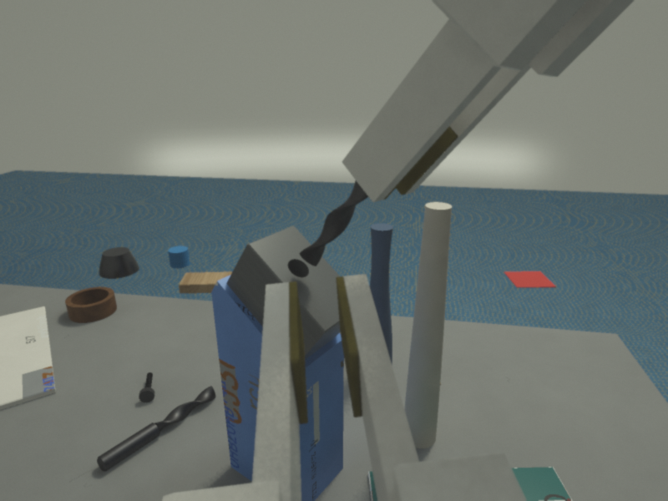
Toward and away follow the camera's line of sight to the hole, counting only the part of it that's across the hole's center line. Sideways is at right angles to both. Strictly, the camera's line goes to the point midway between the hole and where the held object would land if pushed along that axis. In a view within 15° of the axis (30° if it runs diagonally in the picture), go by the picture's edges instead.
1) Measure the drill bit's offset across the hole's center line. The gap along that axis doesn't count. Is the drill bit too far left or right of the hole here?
right

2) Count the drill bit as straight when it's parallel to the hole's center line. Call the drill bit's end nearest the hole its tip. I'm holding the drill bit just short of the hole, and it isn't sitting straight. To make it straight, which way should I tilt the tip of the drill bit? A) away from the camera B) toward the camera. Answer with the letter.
A

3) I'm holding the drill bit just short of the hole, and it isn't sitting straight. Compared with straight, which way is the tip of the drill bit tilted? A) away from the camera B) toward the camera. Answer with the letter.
B

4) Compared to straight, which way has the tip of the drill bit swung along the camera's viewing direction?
Toward the camera

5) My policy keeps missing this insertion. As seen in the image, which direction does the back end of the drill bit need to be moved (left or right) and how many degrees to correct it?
Left, 2.4 degrees

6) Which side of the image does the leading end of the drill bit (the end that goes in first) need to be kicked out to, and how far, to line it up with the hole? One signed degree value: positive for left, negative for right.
-2.4°

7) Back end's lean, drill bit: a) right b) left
a
